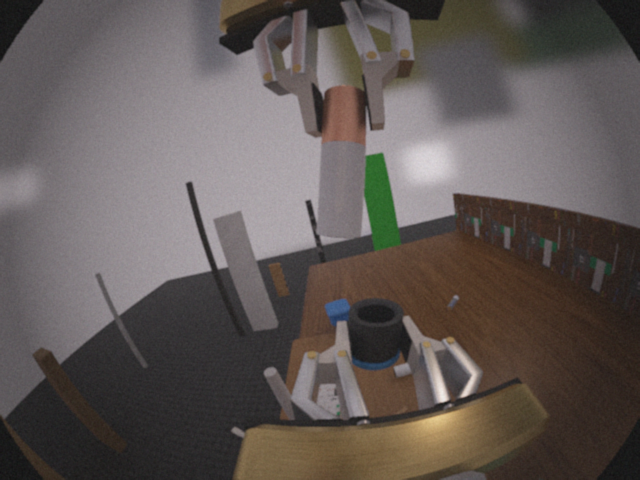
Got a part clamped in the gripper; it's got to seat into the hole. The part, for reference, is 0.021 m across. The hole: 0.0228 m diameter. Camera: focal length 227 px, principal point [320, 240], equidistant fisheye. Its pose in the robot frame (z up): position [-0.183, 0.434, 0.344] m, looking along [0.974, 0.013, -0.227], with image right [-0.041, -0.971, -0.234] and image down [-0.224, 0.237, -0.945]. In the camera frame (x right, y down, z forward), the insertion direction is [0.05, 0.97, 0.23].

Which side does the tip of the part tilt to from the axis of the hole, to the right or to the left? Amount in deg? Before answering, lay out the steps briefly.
Tip at [338, 235]
50 mm back along its center line: [344, 130]
If it were straight, that would be at [333, 128]
The difference has a component of 9.5 px to the right
At about 2.14 px/mm, that's 9.5 / 2.14 = 4.4 mm
Its back end leans asin(4.4 / 50) = 5° that way, so its tip points to the left
Answer: left, 5 deg
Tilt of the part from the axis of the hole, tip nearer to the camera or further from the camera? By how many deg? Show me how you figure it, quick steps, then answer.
If it were straight, the part would be seen about 78° from end-on
It's seen about 82° from end-on
Its back end leans 82 - 78 = 4° further from the camera, so its tip points nearer to the camera
Answer: nearer, 4 deg
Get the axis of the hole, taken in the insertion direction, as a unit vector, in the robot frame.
[0.00, 0.18, -0.98]
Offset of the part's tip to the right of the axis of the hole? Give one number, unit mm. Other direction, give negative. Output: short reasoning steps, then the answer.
Tip at [338, 235], hole at [376, 310]
Gap along the axis ≈ 49.4 mm
Pushed straight in, it lands at [340, 324]
Its miss has a component of 35.1 px to the left
Scale that way ≈ 1.75 px/mm
Offset = 35.1 / 1.75 = 20.1 mm
Answer: -20.1
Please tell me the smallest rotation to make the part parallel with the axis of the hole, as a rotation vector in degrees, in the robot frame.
[-6, -4, -1]
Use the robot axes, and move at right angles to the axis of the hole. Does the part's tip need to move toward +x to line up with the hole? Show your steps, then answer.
Move to the right ≈ 20.1 mm, along [-0.21, -0.96, -0.18]
Move further from the camera ≈ 14.4 mm, along [0.98, -0.21, -0.04]
x: 20.1 × -0.21 + 14.4 × 0.98 = 9.9 mm
Answer: yes
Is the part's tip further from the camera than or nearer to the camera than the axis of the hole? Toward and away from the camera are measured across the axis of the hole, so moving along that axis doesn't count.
nearer
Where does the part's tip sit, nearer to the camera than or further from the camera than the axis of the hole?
nearer
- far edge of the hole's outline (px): [375, 301]
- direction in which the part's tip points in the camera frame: [-0.05, 0.99, 0.16]
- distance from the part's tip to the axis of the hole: 24.7 mm
